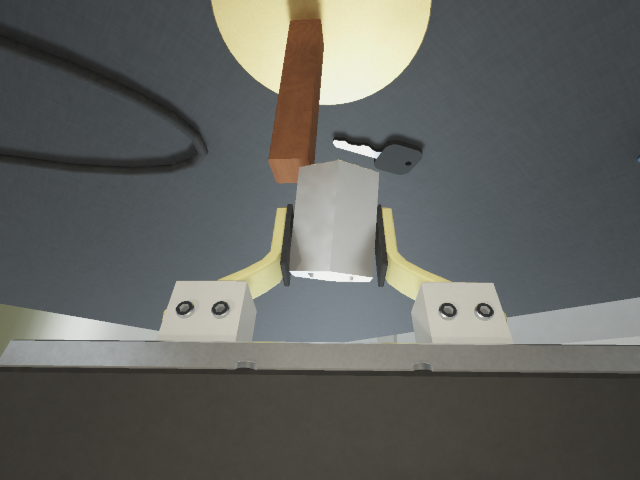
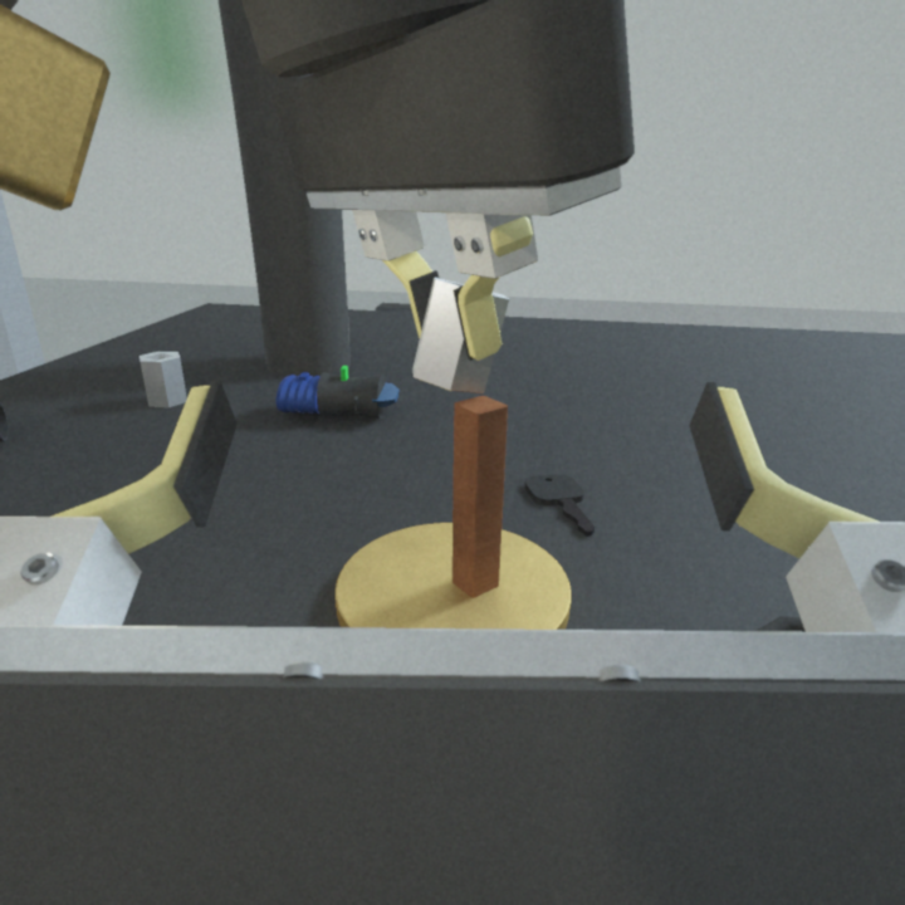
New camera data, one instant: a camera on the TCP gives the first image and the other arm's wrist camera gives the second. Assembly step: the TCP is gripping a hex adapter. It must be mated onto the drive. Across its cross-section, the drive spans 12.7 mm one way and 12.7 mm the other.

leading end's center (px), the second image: (447, 381)
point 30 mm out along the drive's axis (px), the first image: (281, 256)
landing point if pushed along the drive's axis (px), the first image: (339, 167)
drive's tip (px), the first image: (291, 171)
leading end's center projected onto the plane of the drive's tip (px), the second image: (447, 392)
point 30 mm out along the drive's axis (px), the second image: (484, 309)
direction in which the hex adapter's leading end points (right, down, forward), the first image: [0.08, -0.98, 0.19]
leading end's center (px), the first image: (339, 177)
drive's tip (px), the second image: (481, 404)
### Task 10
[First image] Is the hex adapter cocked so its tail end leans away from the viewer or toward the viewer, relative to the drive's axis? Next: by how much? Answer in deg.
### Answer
away, 15 degrees
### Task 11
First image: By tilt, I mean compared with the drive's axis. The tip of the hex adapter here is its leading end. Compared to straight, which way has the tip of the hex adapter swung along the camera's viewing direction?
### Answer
Toward the camera
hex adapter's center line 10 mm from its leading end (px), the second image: (454, 352)
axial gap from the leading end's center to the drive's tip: 3.8 mm
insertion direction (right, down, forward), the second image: [-0.01, 0.91, 0.41]
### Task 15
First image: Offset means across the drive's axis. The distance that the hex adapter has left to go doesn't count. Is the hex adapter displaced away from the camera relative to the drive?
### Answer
No
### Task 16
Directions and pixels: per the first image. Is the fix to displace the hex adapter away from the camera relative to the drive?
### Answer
Yes
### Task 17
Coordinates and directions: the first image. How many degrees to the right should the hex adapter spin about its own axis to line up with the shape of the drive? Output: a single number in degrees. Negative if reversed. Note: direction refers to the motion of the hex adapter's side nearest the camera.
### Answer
-4
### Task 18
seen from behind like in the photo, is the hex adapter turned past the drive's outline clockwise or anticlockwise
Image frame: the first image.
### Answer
clockwise
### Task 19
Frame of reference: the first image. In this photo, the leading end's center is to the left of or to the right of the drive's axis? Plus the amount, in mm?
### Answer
right, 15.3 mm
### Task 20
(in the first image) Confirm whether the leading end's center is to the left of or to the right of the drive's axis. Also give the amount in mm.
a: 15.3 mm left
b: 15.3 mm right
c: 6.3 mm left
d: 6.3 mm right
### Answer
b
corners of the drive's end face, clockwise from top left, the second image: (453, 402), (483, 395), (509, 406), (478, 414)
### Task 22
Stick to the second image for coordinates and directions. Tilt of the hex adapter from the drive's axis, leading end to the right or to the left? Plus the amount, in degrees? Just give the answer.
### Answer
left, 13 degrees
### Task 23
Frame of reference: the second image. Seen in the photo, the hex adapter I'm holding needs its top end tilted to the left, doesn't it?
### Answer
Yes
